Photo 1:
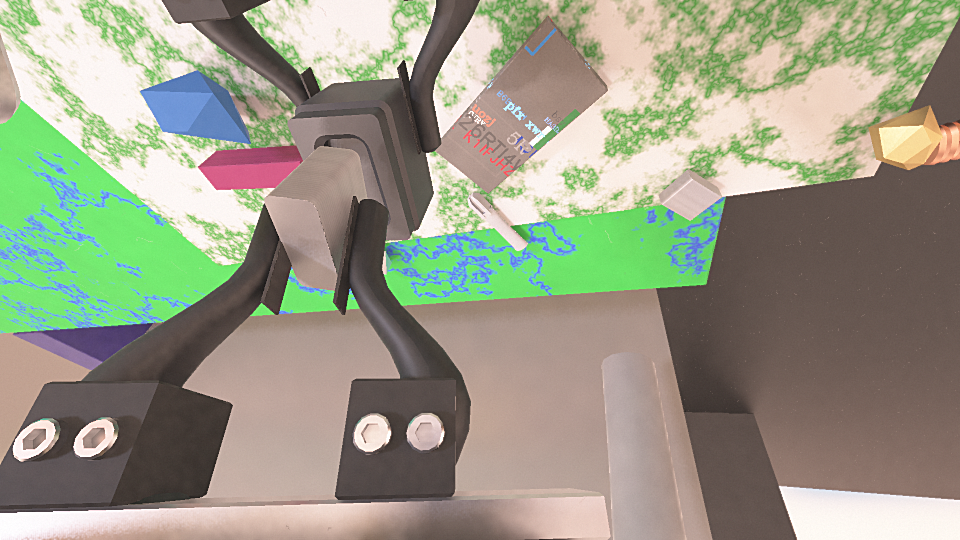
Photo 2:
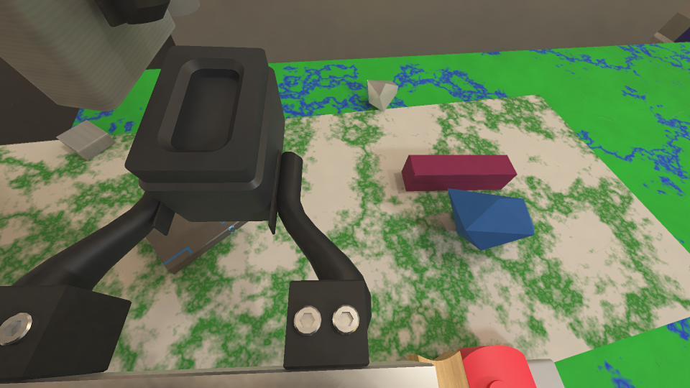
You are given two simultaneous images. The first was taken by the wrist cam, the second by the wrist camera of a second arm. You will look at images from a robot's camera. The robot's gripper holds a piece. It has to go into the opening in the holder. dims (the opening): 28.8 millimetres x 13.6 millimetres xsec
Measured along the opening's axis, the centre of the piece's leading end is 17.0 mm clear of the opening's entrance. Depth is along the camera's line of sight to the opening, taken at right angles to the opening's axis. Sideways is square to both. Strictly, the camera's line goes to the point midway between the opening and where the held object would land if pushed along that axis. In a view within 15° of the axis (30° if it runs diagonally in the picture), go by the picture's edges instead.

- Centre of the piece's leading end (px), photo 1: (347, 194)
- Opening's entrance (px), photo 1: (354, 186)
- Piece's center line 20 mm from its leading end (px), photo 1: (311, 241)
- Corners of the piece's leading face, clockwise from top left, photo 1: (314, 144), (358, 150), (374, 235), (338, 230)
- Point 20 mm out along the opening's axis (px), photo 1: (327, 221)
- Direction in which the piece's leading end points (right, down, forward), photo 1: [0.14, -0.68, 0.72]
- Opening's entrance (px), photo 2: (204, 100)
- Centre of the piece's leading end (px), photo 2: (121, 58)
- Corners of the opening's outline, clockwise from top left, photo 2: (189, 62), (238, 63), (221, 145), (163, 145)
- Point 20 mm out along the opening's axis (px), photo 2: (160, 22)
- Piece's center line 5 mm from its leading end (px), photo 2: (102, 32)
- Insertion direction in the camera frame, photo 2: [-0.06, 0.43, 0.90]
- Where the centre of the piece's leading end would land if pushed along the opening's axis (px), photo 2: (170, 119)
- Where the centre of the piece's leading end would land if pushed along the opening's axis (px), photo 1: (369, 165)
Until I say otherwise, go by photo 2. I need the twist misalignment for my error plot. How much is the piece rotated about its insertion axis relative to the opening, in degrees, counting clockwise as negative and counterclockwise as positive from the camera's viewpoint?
-9°
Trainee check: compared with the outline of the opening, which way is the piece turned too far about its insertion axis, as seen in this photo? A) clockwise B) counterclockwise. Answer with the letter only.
A
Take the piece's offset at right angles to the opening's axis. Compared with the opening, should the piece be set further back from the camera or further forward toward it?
Further back
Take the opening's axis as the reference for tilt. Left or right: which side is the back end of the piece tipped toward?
Right
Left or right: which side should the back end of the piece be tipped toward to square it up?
Left
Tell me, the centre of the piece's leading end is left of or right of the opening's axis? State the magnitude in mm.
Left, 9.6 mm
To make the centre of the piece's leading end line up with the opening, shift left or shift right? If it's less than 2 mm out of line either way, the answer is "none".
Right
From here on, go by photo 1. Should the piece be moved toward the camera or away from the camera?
away from the camera
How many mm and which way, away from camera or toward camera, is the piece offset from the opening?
9.7 mm toward the camera.
